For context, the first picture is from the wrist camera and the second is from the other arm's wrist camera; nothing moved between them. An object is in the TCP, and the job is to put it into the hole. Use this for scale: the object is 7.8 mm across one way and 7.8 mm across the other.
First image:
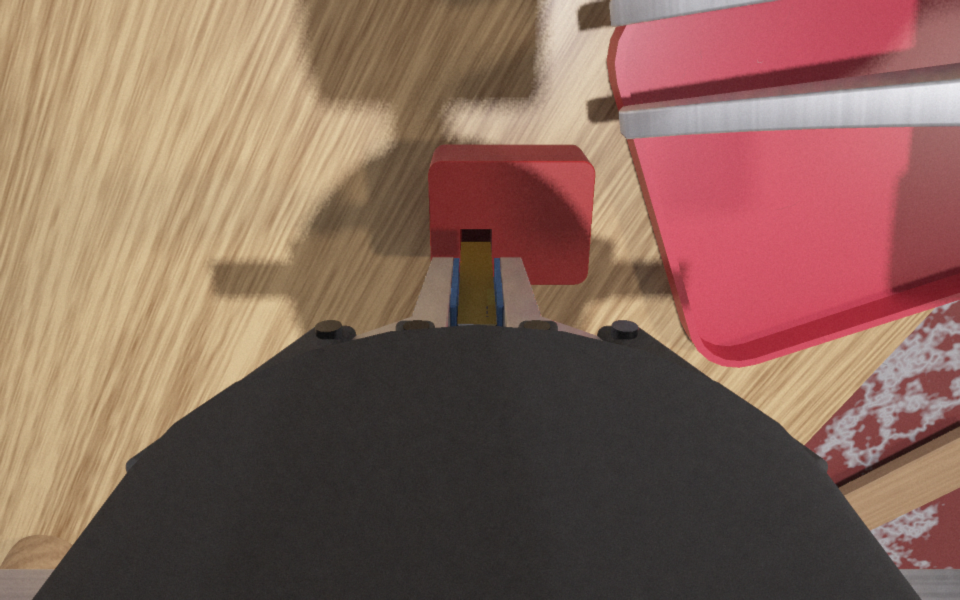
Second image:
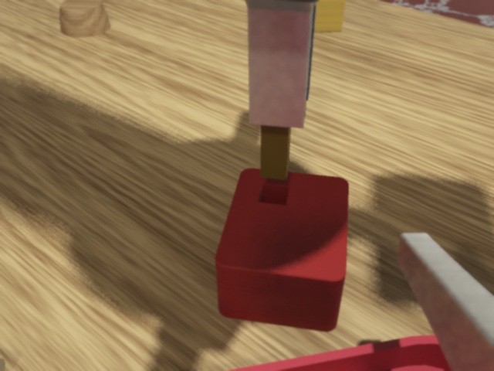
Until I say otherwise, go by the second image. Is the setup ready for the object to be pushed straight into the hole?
Yes. It's lined up and straight, so push it straight in.
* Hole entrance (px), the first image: x=476, y=244
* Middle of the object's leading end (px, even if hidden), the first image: x=475, y=255
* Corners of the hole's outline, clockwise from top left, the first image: x=460, y=229, x=492, y=229, x=491, y=259, x=460, y=259
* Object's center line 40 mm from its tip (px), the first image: x=476, y=321
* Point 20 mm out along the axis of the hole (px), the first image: x=475, y=270
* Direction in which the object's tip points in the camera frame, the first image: [-0.01, -0.41, 0.91]
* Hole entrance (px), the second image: x=273, y=194
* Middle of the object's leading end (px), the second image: x=274, y=171
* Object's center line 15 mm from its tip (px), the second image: x=276, y=130
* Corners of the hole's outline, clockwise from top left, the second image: x=262, y=184, x=289, y=187, x=286, y=205, x=257, y=202
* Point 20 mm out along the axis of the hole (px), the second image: x=275, y=142
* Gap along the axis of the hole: 9.1 mm
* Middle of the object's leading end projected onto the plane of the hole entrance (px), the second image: x=274, y=194
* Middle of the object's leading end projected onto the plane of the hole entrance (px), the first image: x=475, y=244
